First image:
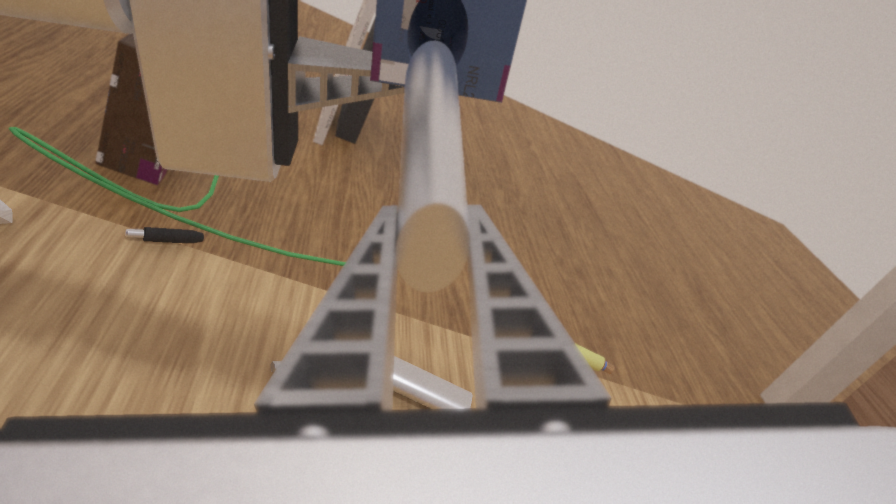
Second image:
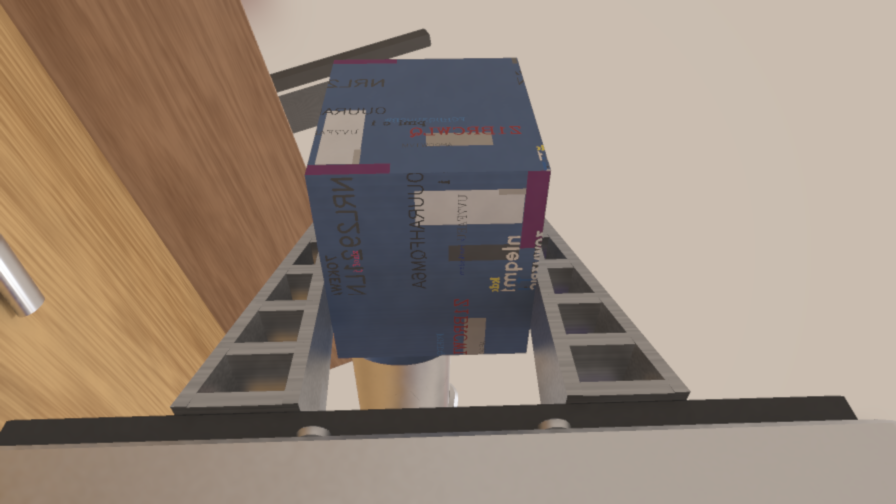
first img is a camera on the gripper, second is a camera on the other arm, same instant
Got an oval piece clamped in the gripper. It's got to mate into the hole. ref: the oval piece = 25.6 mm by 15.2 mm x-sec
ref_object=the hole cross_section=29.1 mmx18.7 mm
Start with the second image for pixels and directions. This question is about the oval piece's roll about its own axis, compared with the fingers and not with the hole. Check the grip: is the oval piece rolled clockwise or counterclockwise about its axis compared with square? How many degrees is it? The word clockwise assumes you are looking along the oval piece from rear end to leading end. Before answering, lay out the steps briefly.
Across its leading end, its midline runs from [350, 340] to [450, 340]
Square in the fingers, that would run from [351, 335] to [450, 345]
So it's rolled about 7° clockwise
Answer: clockwise, 7°
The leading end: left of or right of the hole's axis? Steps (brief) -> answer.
Leading end at [400, 340], hole at [428, 292]
Gap along the axis ≈ 16.7 mm
Pushed straight in, it lands at [397, 293]
Its miss has a component of 31.0 px left
Scale that way ≈ 4.27 px/mm
Offset = 31.0 / 4.27 = 7.3 mm
Answer: left
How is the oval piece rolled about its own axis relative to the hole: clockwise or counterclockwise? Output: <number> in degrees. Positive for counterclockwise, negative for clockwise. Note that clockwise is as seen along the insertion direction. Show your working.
Across its leading end, its midline runs from [350, 340] to [450, 340]
Matched to the hole, that would run from [350, 341] to [450, 339]
So it's rolled about 1° counterclockwise
Answer: 1
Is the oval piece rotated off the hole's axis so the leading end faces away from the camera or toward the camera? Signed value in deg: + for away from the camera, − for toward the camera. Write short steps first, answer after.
Leading end at [400, 340]
30 mm back along its center line: [404, 404]
If it were straight, that would be at [405, 410]
The difference has a component of 5.5 px away from the camera
At about 2.96 px/mm, that's 5.5 / 2.96 = 1.9 mm
Its rear end leans asin(1.9 / 30) = 4° that way, so its leading end points toward the camera
Answer: -4
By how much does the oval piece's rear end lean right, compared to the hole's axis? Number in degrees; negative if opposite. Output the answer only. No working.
-1
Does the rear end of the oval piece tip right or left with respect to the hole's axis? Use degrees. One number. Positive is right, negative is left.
-1
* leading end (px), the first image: [430, 81]
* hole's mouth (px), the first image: [437, 36]
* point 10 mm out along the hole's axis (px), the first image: [436, 49]
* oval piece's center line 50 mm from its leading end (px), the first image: [431, 182]
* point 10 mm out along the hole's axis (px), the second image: [428, 321]
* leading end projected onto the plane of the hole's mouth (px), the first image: [433, 58]
